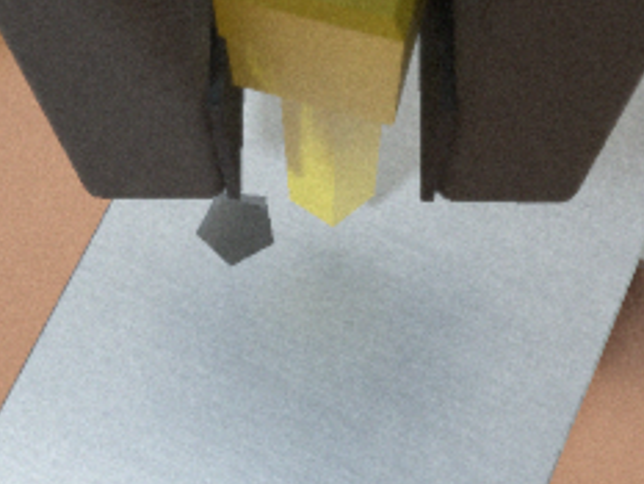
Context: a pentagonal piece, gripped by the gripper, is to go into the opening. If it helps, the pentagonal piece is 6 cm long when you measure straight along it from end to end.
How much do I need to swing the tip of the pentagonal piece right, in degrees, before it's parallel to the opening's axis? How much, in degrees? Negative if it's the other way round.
0
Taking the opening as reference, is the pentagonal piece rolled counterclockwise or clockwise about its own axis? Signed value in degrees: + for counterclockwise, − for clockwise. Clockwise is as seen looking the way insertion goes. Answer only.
10
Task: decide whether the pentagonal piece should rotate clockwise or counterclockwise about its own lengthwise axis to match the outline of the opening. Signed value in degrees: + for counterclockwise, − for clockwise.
-10
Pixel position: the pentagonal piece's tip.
(331,184)
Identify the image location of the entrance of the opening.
(237,226)
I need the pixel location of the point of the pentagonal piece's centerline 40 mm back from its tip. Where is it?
(332,38)
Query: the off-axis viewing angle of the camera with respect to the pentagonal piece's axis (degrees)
16°
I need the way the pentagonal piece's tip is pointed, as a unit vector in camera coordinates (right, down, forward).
[-0.01, 0.36, 0.93]
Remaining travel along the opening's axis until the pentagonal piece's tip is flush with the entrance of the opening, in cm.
Hard to tell when looking along the axis: probably 0.40 to 2.20 cm. A look from the side would help.
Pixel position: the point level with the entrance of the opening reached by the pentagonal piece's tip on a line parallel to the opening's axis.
(330,227)
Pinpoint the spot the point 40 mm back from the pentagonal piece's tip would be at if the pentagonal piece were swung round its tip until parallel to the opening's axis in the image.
(332,38)
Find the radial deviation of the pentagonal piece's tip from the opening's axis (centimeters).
1.03 cm
